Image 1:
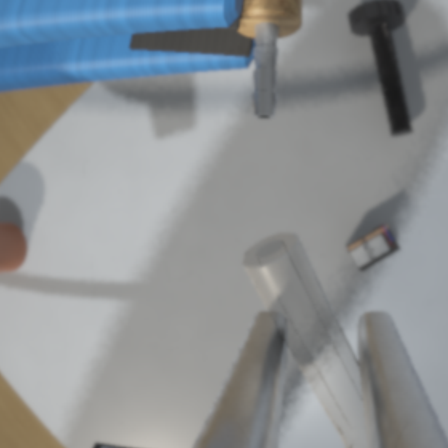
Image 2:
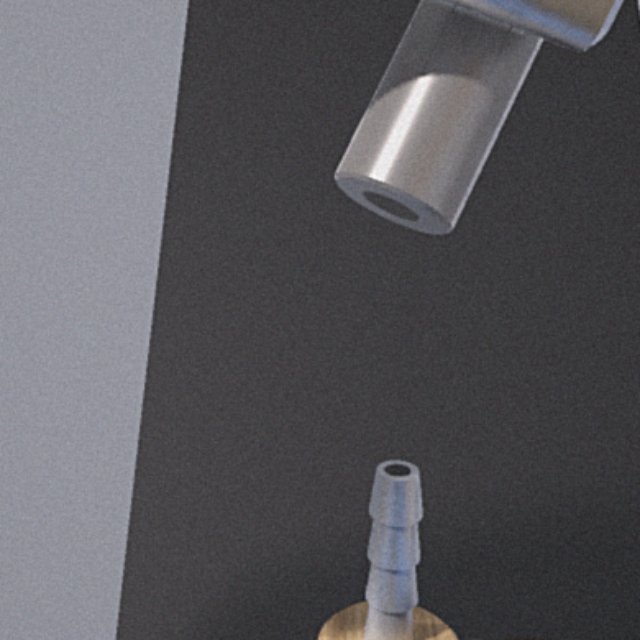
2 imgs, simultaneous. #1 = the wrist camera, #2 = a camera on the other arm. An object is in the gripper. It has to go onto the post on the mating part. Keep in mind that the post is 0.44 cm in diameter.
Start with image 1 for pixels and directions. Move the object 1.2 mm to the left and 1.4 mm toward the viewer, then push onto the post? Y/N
No. That move goes the wrong way. Swing the object's tail end 24.3° to the left and 25.5° toward the viewer, pivoting on its leading end. Move the object 1.2 mm to the left and 1.4 mm away from the viewer. Then push it straight on.
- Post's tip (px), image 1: (264, 116)
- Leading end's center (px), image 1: (269, 248)
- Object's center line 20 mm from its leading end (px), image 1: (317, 341)
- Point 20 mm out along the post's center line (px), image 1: (262, 239)
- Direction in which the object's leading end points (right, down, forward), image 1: [-0.37, -0.88, -0.30]
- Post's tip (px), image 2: (397, 470)
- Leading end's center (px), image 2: (391, 206)
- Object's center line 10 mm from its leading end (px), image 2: (446, 91)
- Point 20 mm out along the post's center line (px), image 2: (409, 229)
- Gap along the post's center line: 21.4 mm
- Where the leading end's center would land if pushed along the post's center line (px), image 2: (380, 462)
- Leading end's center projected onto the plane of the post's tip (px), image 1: (271, 114)
